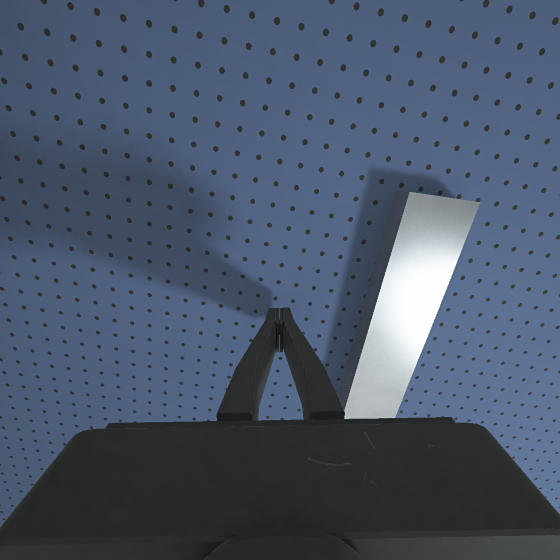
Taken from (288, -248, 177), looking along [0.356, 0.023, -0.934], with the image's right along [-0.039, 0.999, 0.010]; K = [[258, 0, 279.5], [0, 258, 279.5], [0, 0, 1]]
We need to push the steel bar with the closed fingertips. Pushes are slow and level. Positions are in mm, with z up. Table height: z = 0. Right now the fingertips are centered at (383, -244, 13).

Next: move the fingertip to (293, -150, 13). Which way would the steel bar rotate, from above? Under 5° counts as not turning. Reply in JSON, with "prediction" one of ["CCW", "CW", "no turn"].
{"prediction": "CW"}
